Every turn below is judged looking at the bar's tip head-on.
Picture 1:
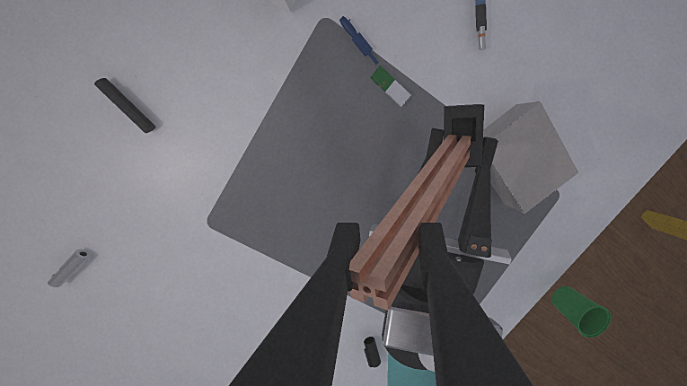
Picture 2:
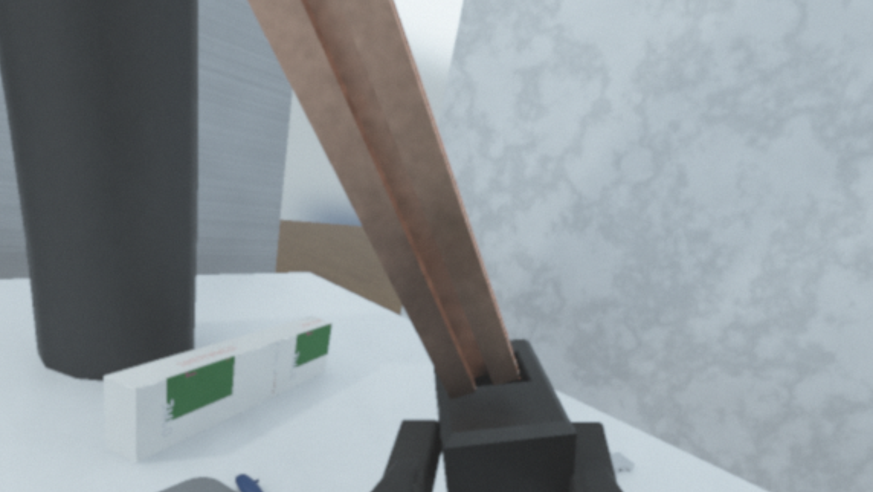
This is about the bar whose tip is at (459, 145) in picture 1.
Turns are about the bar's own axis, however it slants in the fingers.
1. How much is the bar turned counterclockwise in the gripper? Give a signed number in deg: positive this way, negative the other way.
-4.1
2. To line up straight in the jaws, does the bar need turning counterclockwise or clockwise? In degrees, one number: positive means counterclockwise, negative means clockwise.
4.1
